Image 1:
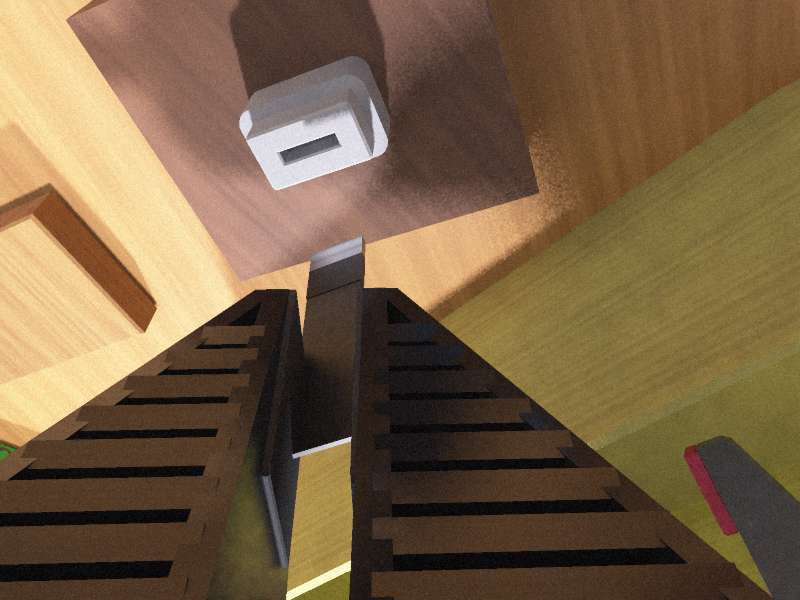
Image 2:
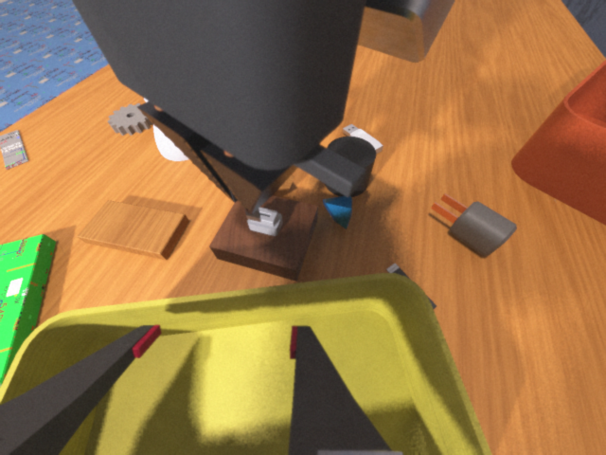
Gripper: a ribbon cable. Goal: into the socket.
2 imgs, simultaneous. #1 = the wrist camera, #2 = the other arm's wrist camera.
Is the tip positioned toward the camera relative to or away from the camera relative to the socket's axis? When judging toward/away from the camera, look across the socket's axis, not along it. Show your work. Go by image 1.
Image 1: tip at (338, 248), socket at (309, 149)
Image 2: tip at (254, 219), socket at (263, 213)
Let g be the gap along the axis, d the offset away from image 1's camera, and s the offset to the right in image 1
s ≈ 7.5 mm
In image 1 it looks 12.1 mm out along the axis: 0.48 g + 0.88 d - 0.07 s = 12.1
In image 2 it looks -2.1 mm out along the axis: 0.62 g - 0.27 d - 0.74 s = -2.1
Solving: g = 9.5 mm, d = 9.1 mm
Answer: away
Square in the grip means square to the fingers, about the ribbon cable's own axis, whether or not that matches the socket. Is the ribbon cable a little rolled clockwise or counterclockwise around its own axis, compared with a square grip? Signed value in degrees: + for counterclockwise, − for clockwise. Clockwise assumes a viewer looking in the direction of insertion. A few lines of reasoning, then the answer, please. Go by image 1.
Across its tip, its midline runs from (313, 257) to (363, 238)
Square in the fingers, that would run from (309, 248) to (366, 248)
So it's rolled about 24° counterclockwise
Answer: 24
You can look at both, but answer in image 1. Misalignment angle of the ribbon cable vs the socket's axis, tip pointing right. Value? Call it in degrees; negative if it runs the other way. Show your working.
Tip at (338, 248)
30 mm back along its center line: (326, 405)
If it were straight, that would be at (308, 404)
The difference has a component of 18.1 px right
At about 9.01 px/mm, that's 18.1 / 9.01 = 2.0 mm
Its rear end leans asin(2.0 / 30) = 4° that way, so its tip points left
Answer: -4
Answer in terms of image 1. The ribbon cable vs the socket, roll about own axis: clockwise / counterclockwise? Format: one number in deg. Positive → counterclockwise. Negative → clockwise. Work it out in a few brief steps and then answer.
Across its tip, its midline runs from (313, 257) to (363, 238)
Matched to the socket, that would run from (312, 257) to (364, 239)
So it's rolled about 2° counterclockwise
Answer: 2
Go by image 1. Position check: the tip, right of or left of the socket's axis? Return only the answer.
right
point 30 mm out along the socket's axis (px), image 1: (270, 273)
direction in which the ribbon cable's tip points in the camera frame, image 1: [-0.03, -0.65, 0.76]
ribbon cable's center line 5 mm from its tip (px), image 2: (253, 215)
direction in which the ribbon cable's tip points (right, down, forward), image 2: [-0.03, 0.52, 0.85]
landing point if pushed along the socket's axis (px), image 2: (257, 228)
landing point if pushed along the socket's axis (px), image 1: (345, 213)
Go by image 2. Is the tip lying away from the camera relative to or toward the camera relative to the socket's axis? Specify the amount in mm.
toward, 10.0 mm
